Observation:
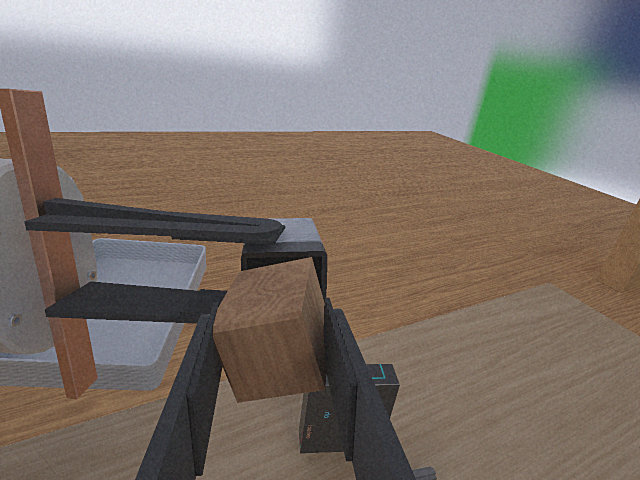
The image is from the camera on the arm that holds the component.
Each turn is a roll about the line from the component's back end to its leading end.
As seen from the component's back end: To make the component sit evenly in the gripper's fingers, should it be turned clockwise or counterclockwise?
clockwise
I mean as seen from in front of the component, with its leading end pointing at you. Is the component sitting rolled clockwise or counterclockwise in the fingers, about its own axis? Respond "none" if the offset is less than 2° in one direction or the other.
clockwise
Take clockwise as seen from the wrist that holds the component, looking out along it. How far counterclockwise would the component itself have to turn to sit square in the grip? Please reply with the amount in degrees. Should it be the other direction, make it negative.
-15
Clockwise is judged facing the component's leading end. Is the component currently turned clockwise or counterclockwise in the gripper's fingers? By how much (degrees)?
clockwise, 15°
